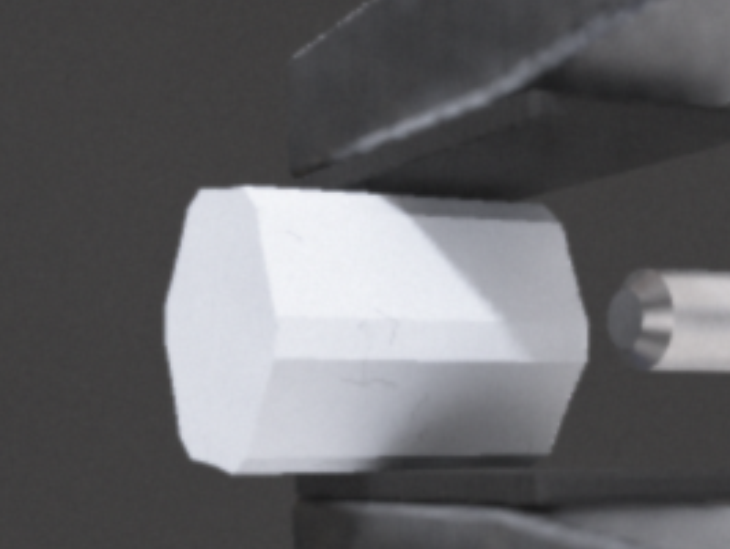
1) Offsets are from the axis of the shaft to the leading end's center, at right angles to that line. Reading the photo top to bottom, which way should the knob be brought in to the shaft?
Toward the top
